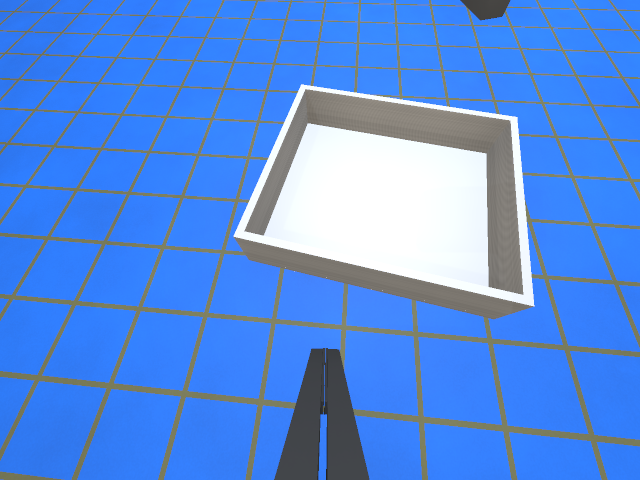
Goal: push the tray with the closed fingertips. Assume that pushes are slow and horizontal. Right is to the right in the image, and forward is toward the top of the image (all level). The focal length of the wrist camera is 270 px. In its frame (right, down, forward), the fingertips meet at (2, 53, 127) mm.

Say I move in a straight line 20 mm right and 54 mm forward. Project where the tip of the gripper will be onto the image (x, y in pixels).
(361, 249)

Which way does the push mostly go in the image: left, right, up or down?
up

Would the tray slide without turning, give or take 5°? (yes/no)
yes

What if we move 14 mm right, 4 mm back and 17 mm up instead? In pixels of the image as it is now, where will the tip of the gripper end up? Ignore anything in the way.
(359, 361)

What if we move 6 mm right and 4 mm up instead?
(339, 352)

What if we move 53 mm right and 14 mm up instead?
(450, 350)
